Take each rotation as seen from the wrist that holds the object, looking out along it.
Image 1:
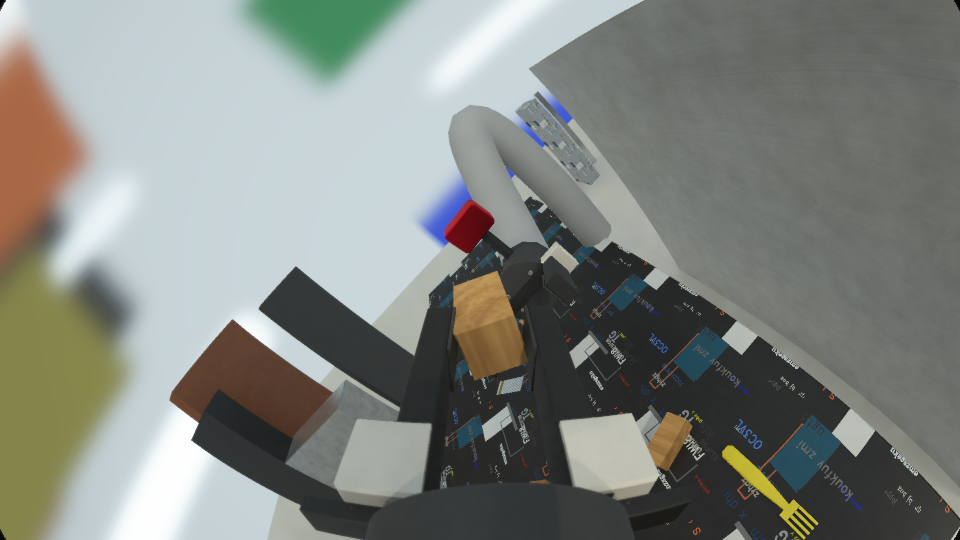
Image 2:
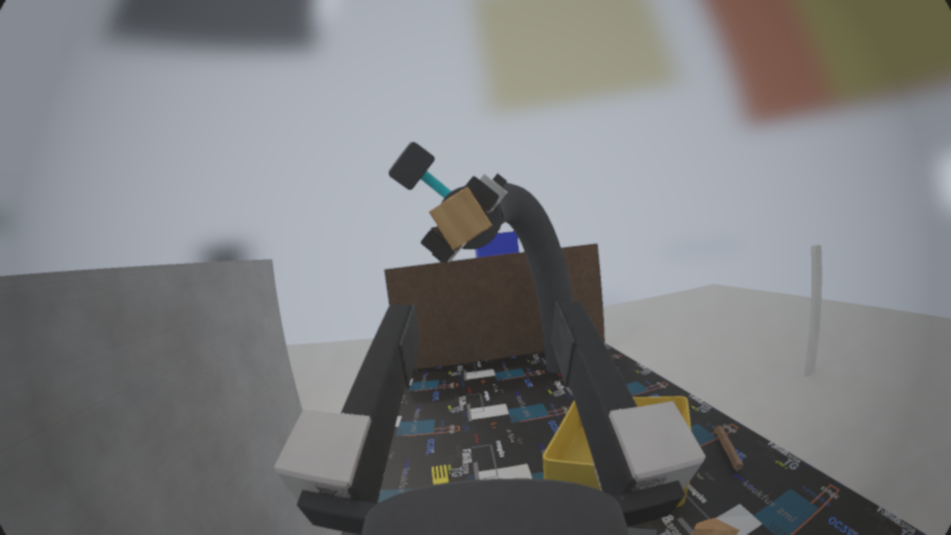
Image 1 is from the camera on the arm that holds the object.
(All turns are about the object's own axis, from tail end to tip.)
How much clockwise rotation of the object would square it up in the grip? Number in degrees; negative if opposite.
+18
